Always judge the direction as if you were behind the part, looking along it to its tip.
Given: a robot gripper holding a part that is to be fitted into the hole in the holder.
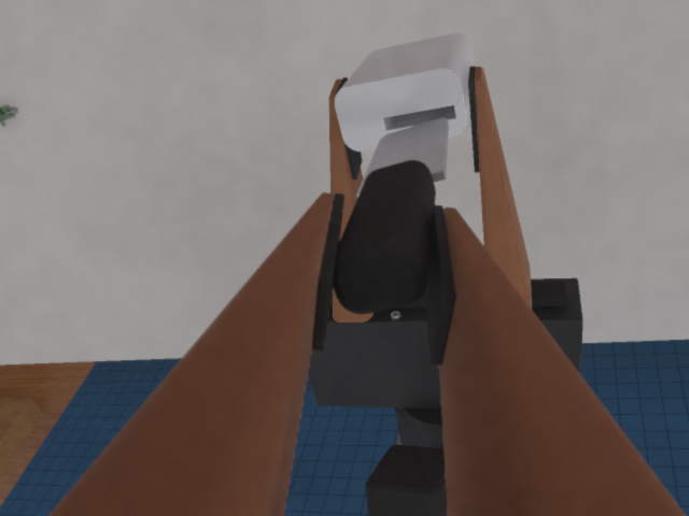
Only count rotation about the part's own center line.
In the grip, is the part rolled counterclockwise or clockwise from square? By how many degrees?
Counterclockwise, 24.6°
